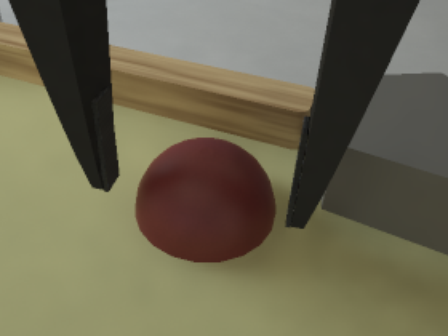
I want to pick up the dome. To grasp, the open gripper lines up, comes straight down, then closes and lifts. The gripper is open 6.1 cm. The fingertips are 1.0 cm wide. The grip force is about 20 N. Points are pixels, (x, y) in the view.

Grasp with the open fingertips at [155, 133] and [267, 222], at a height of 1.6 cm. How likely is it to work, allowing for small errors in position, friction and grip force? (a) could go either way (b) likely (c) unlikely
c
